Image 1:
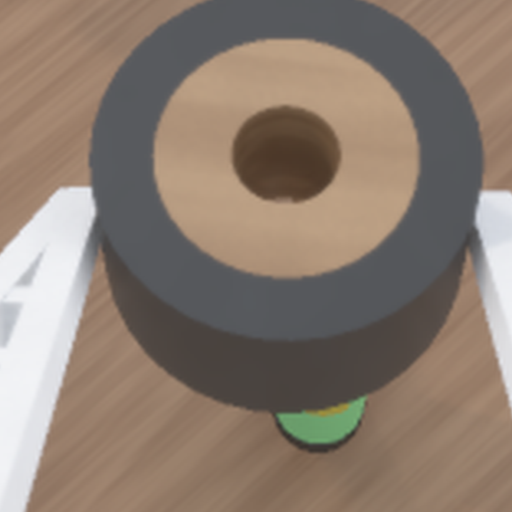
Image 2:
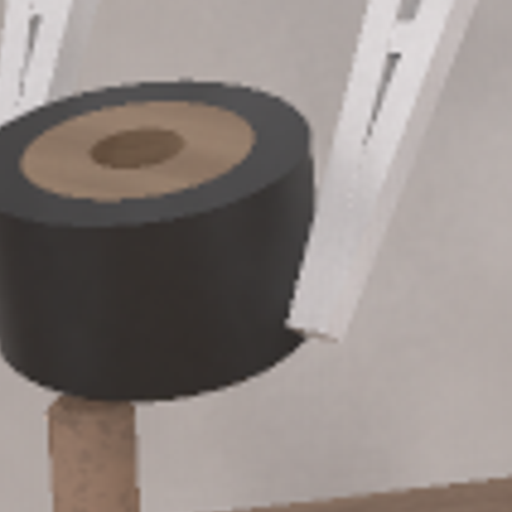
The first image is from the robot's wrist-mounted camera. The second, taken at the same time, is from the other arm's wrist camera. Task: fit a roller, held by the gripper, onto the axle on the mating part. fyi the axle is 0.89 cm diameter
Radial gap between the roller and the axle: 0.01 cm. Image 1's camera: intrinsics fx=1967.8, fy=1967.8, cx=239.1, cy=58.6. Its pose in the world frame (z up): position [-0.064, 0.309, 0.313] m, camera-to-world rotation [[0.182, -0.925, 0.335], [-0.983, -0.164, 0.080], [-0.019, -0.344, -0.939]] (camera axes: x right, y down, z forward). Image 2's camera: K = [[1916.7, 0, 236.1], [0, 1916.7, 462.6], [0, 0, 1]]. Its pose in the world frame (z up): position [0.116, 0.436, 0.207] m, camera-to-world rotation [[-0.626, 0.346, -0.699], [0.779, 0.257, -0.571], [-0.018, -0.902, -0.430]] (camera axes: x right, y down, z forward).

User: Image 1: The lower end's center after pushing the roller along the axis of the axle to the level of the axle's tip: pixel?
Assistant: (283, 264)
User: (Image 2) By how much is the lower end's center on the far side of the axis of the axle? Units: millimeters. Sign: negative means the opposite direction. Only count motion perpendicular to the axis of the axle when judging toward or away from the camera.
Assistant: 1.9
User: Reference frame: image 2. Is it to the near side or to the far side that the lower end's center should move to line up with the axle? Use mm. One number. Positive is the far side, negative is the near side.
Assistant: -1.9
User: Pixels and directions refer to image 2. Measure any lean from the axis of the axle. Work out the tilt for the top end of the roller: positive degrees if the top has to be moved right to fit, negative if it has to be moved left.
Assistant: +5°
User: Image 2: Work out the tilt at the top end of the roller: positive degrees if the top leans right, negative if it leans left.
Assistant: -5°
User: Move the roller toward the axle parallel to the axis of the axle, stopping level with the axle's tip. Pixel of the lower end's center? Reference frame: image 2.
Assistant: (163, 389)
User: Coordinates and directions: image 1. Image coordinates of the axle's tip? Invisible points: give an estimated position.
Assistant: (338, 207)
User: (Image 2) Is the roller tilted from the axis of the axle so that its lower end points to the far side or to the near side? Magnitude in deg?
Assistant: far side, 7°
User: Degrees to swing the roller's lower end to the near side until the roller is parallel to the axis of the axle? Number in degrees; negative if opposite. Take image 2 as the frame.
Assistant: 7
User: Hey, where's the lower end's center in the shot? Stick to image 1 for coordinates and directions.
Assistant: (283, 244)
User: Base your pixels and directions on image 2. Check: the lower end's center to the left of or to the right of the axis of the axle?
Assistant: right
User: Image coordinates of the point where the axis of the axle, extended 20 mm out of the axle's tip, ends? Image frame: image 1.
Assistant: (344, 144)
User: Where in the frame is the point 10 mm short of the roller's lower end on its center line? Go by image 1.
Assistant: (285, 198)
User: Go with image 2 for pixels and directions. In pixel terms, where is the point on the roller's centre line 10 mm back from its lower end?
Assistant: (148, 231)
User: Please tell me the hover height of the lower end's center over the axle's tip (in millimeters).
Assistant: 7.5 mm
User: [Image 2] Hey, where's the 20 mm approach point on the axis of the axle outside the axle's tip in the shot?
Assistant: (79, 209)
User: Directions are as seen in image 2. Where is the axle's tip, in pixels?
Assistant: (90, 400)
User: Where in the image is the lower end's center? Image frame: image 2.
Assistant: (161, 321)
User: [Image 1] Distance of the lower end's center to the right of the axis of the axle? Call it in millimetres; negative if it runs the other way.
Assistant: -4.9
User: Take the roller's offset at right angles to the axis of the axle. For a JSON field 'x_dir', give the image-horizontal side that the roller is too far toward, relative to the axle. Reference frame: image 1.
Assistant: left
